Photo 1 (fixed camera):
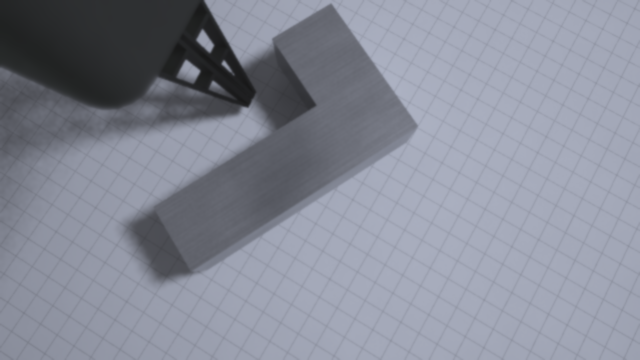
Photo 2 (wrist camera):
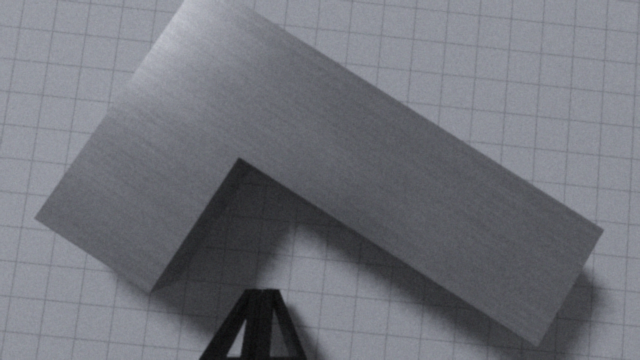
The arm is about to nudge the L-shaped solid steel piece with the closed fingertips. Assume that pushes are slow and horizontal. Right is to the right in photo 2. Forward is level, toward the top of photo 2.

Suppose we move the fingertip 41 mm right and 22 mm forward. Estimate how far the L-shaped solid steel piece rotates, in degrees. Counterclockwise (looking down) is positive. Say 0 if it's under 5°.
19

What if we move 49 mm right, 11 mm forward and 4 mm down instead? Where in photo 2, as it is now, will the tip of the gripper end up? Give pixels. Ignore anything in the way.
(467, 248)
